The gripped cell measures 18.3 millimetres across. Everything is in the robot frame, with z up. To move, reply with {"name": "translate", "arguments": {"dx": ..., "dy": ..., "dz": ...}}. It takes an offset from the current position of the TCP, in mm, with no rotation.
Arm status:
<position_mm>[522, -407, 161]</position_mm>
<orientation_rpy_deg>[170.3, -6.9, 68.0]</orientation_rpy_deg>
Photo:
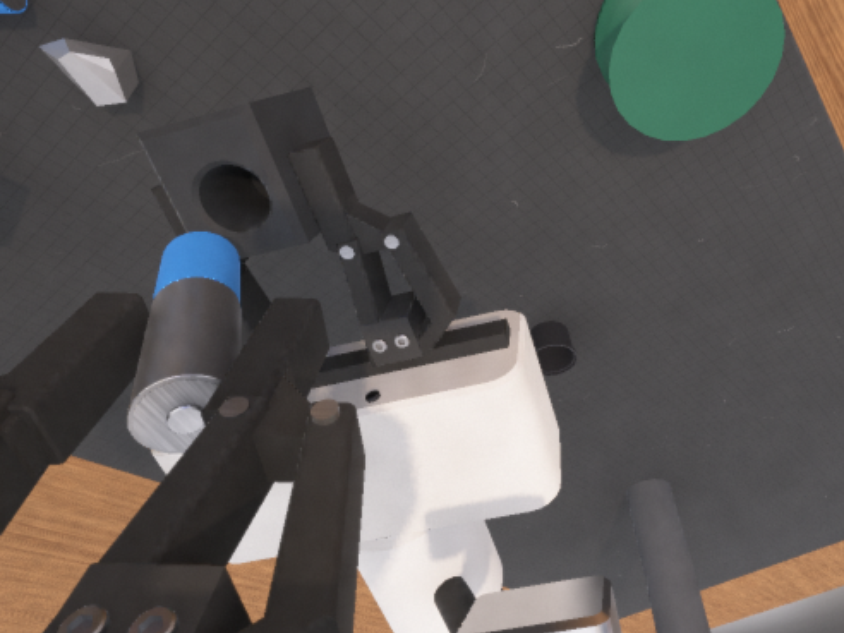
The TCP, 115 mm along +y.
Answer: {"name": "translate", "arguments": {"dx": 0, "dy": 115, "dz": 0}}
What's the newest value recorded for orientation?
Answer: [170.3, -6.9, 68.0]
